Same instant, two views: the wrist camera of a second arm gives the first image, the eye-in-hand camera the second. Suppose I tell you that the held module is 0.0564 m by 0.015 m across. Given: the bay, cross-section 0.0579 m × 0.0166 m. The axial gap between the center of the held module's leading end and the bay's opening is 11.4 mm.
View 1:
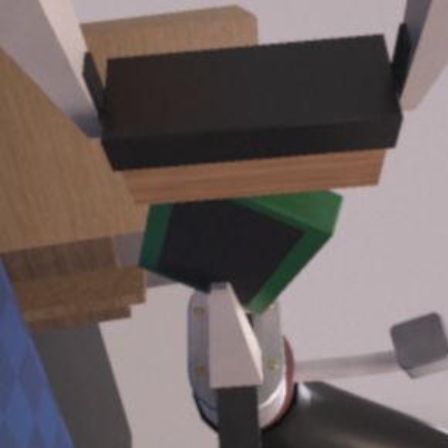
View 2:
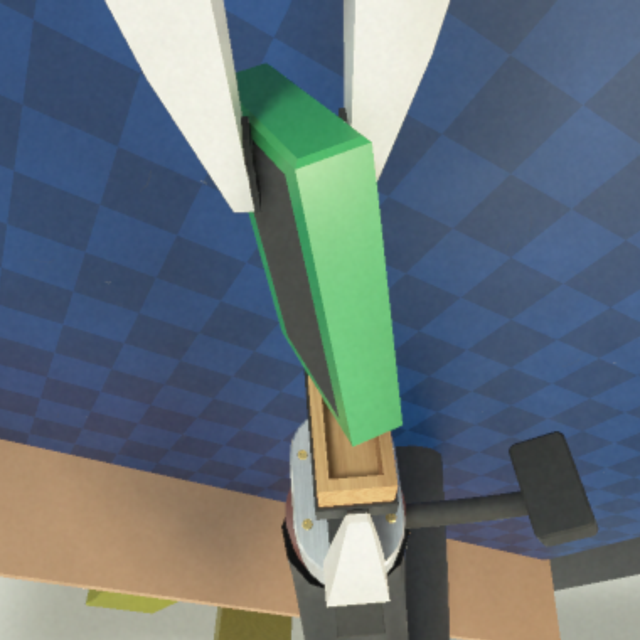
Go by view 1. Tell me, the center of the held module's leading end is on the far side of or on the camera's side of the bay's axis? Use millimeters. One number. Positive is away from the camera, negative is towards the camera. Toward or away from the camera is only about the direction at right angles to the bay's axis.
3.1
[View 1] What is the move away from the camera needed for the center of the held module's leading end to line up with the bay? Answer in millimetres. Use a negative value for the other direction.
-3.1
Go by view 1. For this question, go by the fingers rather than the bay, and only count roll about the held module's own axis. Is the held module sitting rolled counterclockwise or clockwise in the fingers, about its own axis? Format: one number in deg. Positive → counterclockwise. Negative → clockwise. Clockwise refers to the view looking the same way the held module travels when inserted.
18.9
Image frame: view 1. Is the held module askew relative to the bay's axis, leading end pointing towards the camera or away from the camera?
Towards
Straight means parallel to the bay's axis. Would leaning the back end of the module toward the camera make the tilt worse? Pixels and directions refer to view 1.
No
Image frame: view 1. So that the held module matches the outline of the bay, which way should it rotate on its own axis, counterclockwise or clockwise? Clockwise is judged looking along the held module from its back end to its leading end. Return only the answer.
Clockwise
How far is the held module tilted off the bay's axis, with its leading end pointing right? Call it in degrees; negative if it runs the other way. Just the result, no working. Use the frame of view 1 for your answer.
18.0
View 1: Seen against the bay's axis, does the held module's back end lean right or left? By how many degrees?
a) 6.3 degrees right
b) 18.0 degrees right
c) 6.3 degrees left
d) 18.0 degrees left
d
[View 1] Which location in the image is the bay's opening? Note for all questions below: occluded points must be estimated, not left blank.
(252, 160)
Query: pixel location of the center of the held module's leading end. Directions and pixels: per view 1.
(255, 177)
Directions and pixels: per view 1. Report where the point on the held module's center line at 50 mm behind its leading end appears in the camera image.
(220, 248)
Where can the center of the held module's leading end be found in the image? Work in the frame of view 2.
(336, 376)
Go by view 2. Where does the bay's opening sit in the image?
(346, 391)
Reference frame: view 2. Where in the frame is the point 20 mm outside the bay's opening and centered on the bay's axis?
(347, 360)
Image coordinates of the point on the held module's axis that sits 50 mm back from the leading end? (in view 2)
(306, 231)
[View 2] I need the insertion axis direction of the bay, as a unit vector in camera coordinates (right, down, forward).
[0.03, 0.43, 0.90]
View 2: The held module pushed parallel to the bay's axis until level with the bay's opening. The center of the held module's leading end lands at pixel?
(337, 393)
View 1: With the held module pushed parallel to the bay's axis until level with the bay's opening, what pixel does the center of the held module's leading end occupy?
(253, 151)
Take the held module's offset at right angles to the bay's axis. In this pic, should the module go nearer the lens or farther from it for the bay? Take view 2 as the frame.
Farther
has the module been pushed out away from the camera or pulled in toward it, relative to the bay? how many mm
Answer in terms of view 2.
pulled in toward the camera, 0.7 mm
